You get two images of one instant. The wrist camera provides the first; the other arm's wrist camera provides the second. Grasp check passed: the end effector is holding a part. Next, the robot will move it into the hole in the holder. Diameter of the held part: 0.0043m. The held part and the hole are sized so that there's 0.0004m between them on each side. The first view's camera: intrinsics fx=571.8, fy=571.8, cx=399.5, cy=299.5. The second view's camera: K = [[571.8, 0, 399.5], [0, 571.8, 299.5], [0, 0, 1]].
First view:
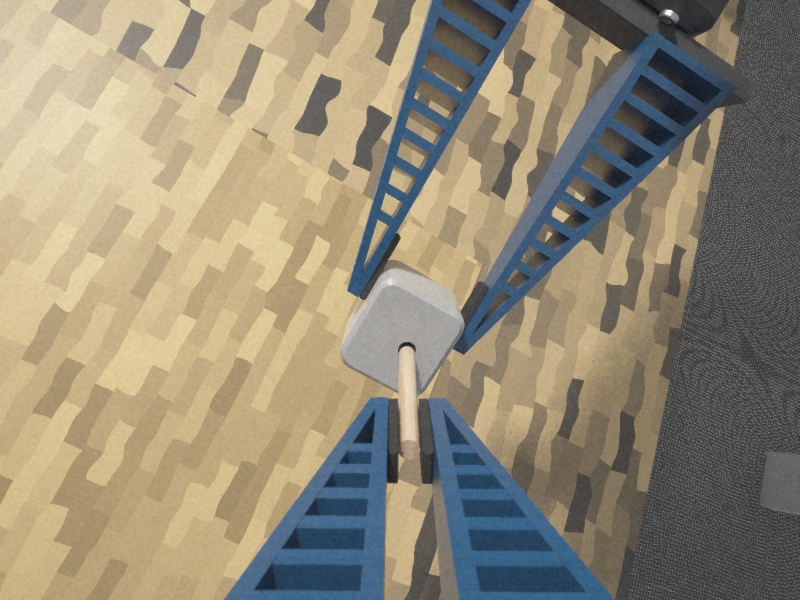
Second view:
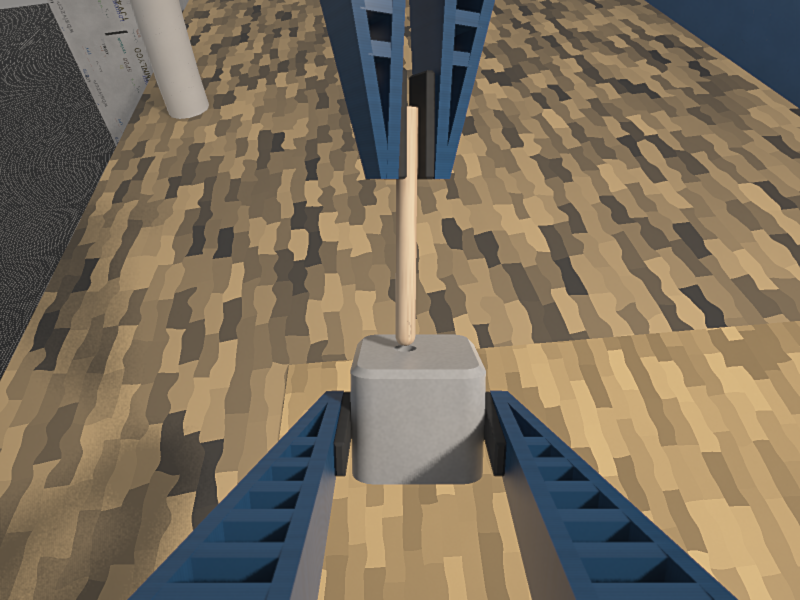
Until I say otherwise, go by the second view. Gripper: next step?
It's lined up and straight, so slide it straight in.
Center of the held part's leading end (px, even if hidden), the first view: (406, 351)
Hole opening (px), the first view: (407, 350)
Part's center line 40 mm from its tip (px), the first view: (408, 425)
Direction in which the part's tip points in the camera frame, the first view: [0.00, -0.30, 0.96]
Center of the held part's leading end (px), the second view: (405, 345)
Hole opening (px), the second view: (404, 348)
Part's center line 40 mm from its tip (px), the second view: (406, 155)
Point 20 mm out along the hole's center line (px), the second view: (405, 256)
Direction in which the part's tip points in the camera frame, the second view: [-0.01, 0.98, 0.19]
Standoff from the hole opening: 0.6 mm
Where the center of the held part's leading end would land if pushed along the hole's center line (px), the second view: (405, 348)
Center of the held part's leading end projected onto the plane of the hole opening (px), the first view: (406, 350)
